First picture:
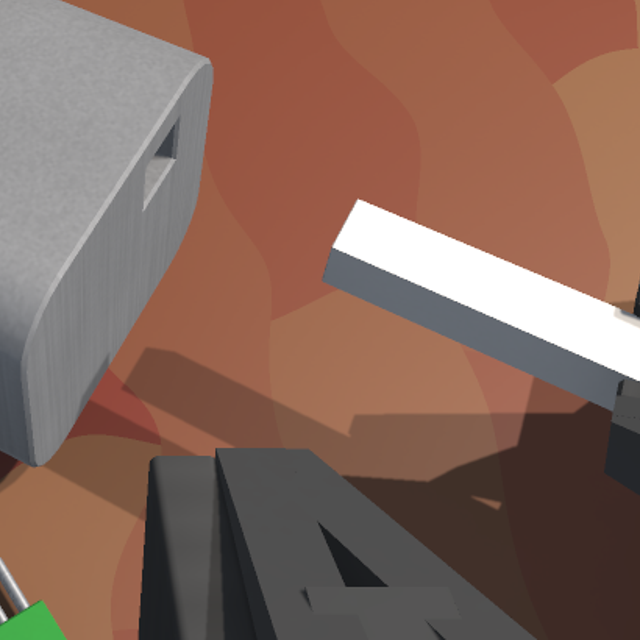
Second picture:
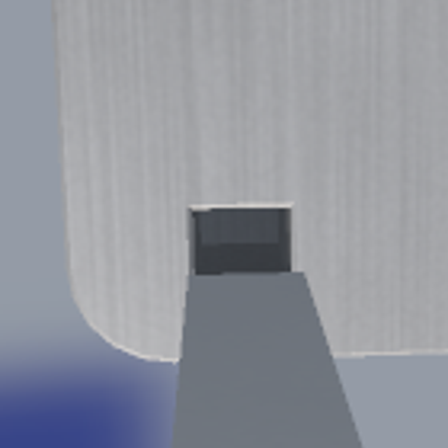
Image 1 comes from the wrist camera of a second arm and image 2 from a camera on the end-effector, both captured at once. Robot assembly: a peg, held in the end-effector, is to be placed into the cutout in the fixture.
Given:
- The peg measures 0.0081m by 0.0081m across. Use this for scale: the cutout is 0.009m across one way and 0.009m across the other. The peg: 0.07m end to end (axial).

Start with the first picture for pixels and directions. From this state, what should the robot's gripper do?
It's lined up and straight, so push it straight in.
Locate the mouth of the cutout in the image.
(161, 163)
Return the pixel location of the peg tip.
(339, 240)
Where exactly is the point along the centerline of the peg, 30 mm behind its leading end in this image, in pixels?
(579, 344)
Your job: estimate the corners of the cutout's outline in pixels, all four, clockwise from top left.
(178, 118), (174, 159), (144, 207), (147, 167)
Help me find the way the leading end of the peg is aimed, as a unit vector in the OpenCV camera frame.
[-0.86, -0.40, 0.32]
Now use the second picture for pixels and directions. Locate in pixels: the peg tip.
(247, 328)
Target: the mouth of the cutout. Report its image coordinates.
(243, 257)
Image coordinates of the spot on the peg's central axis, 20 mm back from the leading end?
(258, 433)
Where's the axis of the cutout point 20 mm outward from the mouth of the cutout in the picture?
(247, 315)
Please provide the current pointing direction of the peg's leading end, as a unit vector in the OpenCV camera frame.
[-0.12, -0.22, 0.97]
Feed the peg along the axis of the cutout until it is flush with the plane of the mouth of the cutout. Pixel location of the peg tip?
(242, 253)
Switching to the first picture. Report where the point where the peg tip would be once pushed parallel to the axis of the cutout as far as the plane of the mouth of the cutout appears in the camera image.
(161, 164)
